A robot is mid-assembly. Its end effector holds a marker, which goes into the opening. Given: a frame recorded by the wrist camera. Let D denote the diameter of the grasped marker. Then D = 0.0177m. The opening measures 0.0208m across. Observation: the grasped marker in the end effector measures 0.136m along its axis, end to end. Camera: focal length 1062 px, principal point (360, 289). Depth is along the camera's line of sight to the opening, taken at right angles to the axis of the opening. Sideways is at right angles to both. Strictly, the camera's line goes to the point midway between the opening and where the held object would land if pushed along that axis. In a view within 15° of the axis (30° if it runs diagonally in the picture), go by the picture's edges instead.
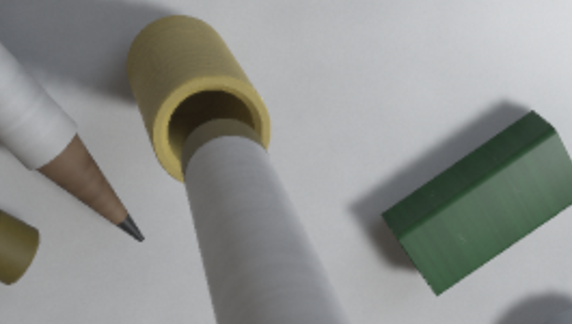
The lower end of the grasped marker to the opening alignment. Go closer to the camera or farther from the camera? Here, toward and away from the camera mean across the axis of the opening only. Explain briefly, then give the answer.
Leading end at (223, 159), opening at (212, 134)
Gap along the axis ≈ 31.1 mm
Pushed straight in, it lands at (198, 108)
Its miss has a component of 29.7 px closer to the camera
Scale that way ≈ 4.07 px/mm
Offset = 29.7 / 4.07 = 7.3 mm
=> farther

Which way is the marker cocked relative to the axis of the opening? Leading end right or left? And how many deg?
right, 2 degrees

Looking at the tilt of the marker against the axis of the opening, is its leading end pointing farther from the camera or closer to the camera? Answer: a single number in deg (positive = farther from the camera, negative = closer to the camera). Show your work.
Leading end at (223, 159)
50 mm back along its center line: (255, 249)
If it were straight, that would be at (279, 273)
The difference has a component of 31.1 px closer to the camera
At about 5.22 px/mm, that's 31.1 / 5.22 = 6.0 mm
Its tail end leans asin(6.0 / 50) = 7° that way, so its leading end points farther from the camera
=> 7
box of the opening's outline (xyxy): [168, 91, 255, 175]
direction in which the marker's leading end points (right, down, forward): [-0.22, -0.40, 0.89]
